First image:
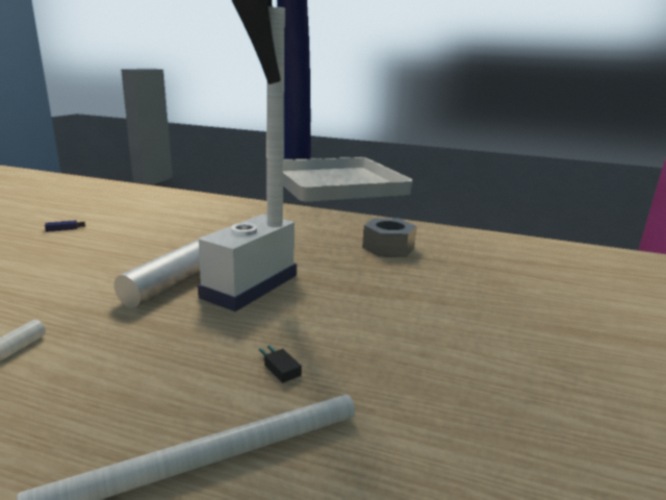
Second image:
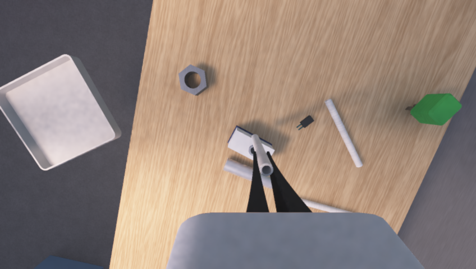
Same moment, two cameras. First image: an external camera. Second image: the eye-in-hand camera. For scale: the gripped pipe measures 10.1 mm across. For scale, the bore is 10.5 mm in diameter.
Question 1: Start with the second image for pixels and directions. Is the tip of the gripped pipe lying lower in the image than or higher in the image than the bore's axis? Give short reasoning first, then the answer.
Tip at [254, 137], bore at [254, 150]
Gap along the axis ≈ 2.7 mm
Pushed straight in, it lands at [254, 137]
Its miss has a component of 13.5 px up in the image
Scale that way ≈ 0.68 px/mm
Offset = 13.5 / 0.68 = 19.9 mm
Answer: Higher

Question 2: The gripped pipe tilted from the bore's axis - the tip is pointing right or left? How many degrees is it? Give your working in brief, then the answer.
Tip at [254, 137]
50 mm back along its center line: [257, 146]
If it were straight, that would be at [258, 146]
The difference has a component of 0.9 px left
At about 0.88 px/mm, that's 0.9 / 0.88 = 1.0 mm
Its rear end leans asin(1.0 / 50) = 1° that way, so its tip points right
Answer: Right, 1°
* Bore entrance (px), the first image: [244, 227]
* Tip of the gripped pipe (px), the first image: [274, 225]
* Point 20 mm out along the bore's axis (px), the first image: [243, 196]
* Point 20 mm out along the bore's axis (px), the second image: [255, 154]
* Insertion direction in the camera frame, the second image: [0.00, -0.18, 0.98]
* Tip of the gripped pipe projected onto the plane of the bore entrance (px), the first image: [274, 229]

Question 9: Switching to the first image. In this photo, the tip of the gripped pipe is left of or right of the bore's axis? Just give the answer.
Right
